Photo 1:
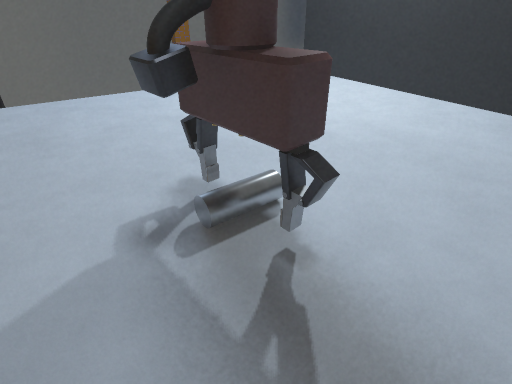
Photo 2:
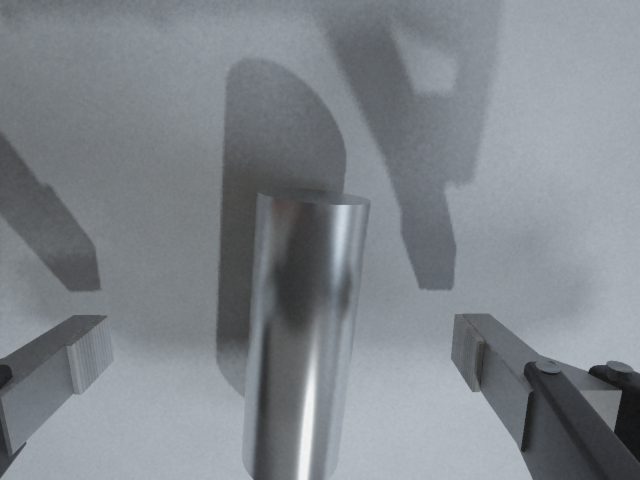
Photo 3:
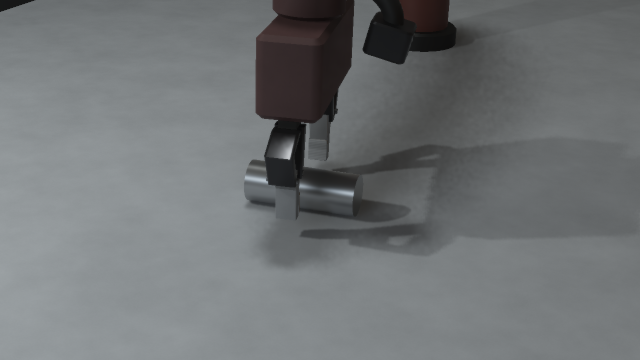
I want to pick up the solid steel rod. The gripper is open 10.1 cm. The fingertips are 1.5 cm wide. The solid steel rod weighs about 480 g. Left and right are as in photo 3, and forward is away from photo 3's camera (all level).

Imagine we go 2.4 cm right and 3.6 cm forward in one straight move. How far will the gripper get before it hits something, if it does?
About 3.1 cm
